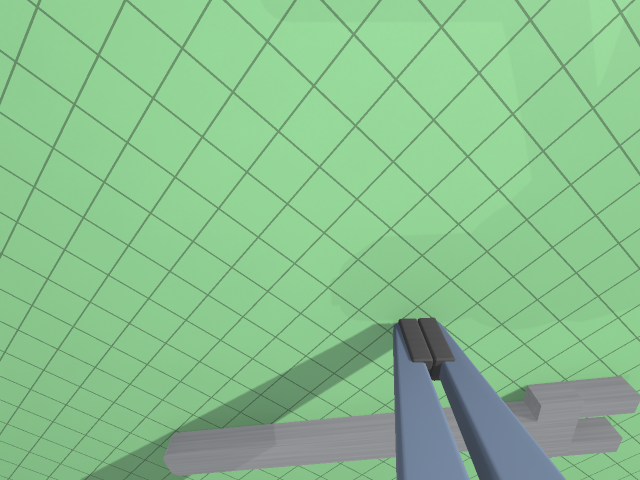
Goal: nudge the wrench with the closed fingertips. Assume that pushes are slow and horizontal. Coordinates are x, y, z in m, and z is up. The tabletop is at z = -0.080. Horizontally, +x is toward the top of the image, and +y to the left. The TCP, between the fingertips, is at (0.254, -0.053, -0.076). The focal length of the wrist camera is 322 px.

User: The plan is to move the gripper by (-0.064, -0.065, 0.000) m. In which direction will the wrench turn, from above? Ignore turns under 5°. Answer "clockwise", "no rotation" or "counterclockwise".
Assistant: clockwise
